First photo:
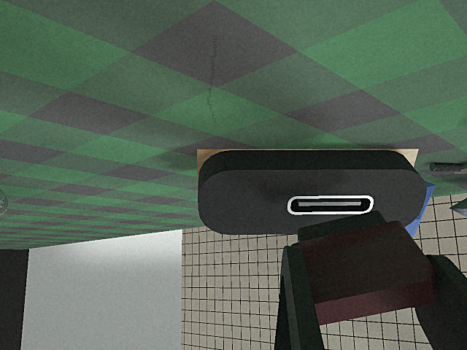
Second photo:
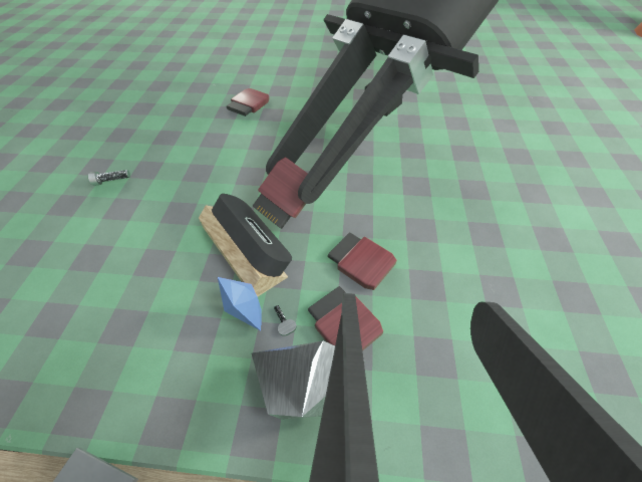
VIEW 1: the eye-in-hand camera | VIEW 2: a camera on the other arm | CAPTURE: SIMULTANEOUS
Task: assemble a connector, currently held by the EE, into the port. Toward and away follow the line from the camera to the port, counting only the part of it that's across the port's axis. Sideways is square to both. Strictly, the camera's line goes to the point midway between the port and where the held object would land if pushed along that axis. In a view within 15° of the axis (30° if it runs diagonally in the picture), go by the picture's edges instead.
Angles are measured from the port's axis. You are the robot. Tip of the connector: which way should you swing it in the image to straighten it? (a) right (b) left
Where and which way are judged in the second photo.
a

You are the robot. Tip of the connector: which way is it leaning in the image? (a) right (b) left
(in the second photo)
b

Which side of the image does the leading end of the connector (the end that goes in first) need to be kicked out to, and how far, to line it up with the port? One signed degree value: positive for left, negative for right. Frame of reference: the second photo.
-3.1°

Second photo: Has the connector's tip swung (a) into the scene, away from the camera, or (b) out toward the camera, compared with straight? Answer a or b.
b
